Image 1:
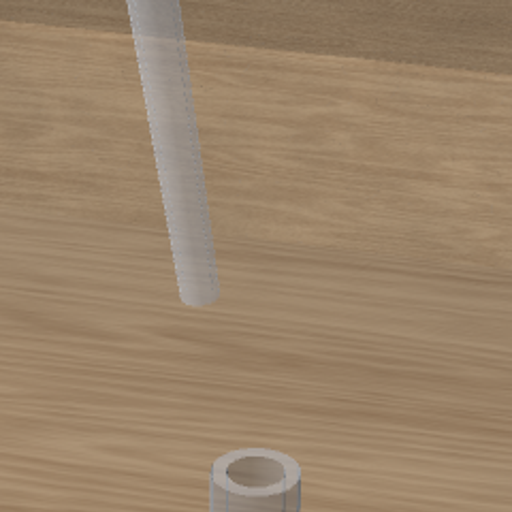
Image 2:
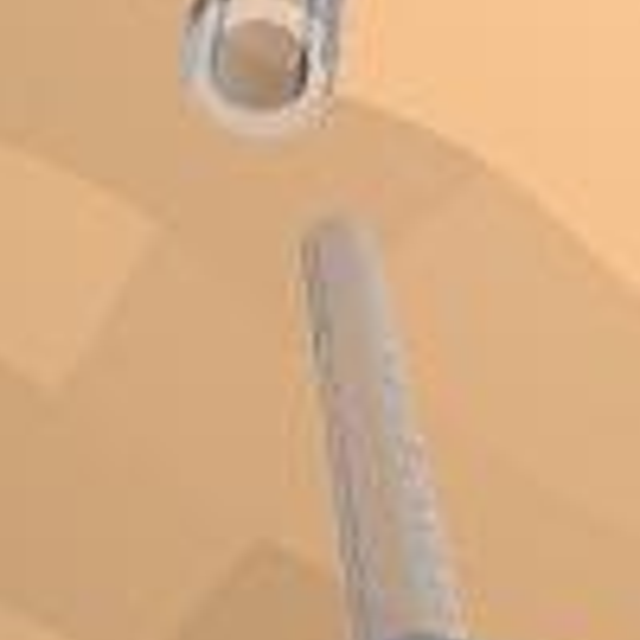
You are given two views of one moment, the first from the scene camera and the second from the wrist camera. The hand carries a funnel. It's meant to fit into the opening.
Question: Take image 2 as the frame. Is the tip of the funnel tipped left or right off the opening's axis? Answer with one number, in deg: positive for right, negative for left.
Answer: -8

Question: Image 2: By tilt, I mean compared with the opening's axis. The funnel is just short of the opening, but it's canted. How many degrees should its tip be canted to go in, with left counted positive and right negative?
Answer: -8°

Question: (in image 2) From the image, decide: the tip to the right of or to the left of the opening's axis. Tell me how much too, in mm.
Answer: 7 mm right
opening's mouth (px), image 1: [255, 471]
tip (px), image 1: [200, 296]
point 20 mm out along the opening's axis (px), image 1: [257, 341]
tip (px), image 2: [337, 246]
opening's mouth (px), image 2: [258, 66]
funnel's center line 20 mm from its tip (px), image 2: [365, 404]
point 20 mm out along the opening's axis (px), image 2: [239, 190]
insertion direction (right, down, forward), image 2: [0.03, -0.62, 0.78]
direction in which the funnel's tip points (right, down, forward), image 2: [-0.11, -0.63, 0.77]
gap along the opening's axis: 27 mm
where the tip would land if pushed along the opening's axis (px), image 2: [353, 75]
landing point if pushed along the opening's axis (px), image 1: [200, 472]
